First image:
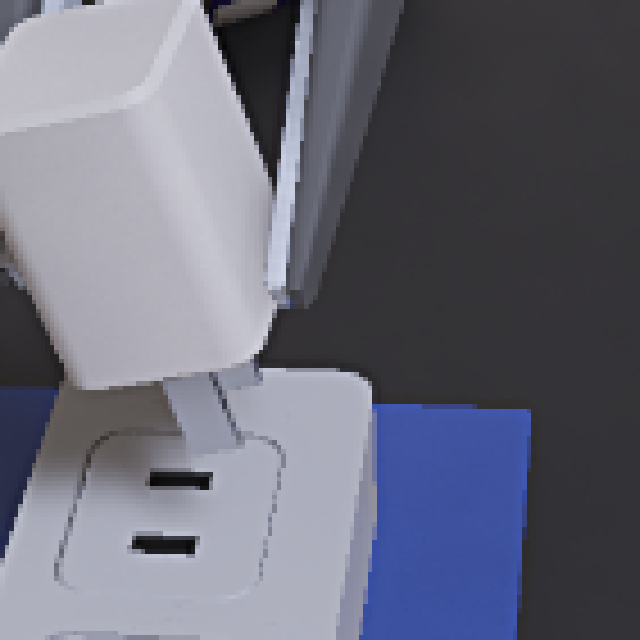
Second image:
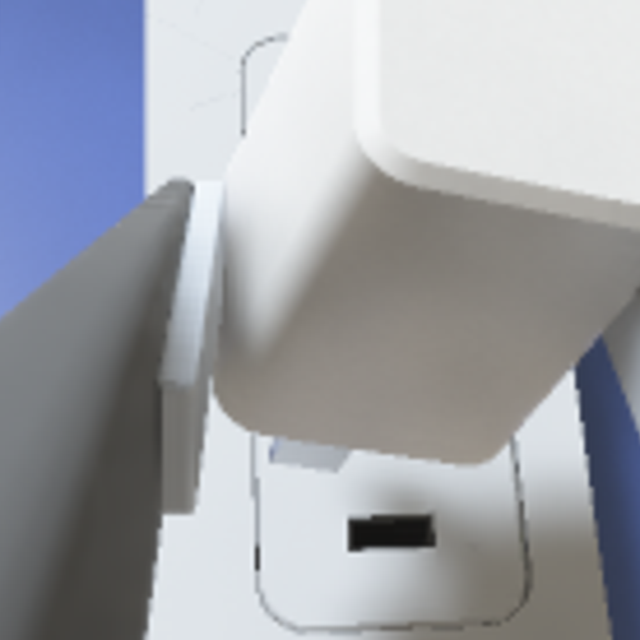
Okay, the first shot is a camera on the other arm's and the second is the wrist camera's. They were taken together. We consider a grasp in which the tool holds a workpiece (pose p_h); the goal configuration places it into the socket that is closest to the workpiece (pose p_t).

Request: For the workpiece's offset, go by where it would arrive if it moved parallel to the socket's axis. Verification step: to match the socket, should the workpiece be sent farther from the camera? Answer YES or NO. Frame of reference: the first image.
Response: YES
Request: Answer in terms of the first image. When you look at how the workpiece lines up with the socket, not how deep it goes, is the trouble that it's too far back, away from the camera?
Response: No
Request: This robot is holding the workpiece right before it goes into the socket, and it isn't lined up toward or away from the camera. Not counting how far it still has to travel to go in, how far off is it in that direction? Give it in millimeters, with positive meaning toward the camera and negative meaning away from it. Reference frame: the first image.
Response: +2 mm
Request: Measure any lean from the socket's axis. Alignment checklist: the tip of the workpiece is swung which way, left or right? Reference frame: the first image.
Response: right
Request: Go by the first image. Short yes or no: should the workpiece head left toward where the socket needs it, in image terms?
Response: Yes
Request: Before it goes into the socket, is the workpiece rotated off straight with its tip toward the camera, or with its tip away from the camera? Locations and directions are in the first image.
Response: It's rotated with its tip toward the camera.
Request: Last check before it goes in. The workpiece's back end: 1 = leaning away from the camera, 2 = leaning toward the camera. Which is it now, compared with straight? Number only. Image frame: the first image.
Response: 1
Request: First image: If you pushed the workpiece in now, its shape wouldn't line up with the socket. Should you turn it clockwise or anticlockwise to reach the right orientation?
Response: Turn it anticlockwise.
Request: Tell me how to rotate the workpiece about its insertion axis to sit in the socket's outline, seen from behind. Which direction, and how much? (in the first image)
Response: Counterclockwise, 4 degrees
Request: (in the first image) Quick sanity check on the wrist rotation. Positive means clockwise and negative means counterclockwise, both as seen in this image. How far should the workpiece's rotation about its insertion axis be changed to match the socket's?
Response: -4°
